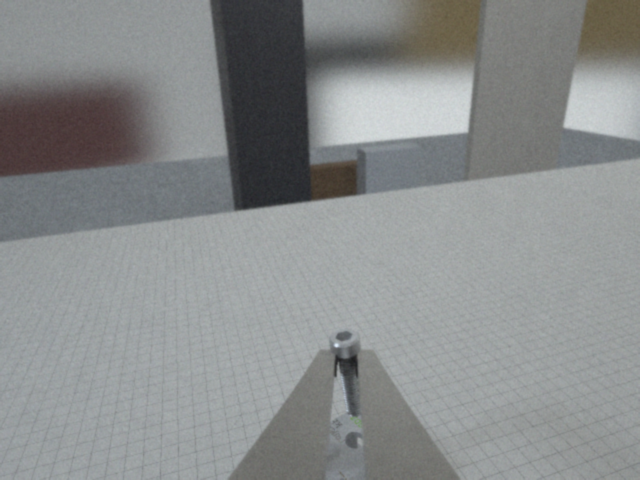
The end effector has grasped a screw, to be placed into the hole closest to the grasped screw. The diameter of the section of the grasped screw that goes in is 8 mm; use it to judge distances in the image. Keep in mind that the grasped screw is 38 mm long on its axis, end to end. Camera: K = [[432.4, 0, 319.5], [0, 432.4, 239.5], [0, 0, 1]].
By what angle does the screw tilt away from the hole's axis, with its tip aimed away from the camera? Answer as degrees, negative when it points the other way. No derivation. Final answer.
-1
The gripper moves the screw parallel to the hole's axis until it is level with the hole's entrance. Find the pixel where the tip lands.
(355, 432)
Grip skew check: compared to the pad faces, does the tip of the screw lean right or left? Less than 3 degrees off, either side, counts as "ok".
Right
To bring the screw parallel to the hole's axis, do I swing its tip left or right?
Left
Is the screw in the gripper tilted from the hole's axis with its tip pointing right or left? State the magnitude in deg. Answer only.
7 degrees right
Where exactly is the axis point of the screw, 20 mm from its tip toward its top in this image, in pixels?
(349, 373)
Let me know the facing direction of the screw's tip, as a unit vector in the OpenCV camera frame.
[0.15, 0.92, 0.37]
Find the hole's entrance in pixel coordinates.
(354, 439)
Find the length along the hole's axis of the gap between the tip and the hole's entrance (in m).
0.0123
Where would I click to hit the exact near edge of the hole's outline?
(354, 448)
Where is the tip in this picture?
(355, 410)
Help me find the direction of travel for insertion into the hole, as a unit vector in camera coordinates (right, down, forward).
[0.03, 0.92, 0.40]
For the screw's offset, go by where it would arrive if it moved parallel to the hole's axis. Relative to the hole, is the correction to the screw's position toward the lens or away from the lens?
Toward the lens
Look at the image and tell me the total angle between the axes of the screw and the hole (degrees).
7
